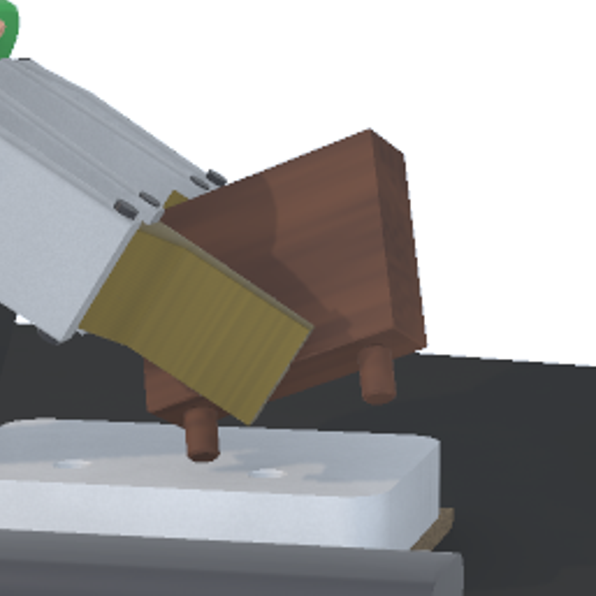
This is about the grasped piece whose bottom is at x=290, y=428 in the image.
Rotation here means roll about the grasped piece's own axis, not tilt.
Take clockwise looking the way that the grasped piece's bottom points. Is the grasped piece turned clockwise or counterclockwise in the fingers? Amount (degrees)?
Clockwise, 15 degrees
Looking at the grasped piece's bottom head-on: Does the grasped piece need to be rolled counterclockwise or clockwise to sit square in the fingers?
Clockwise
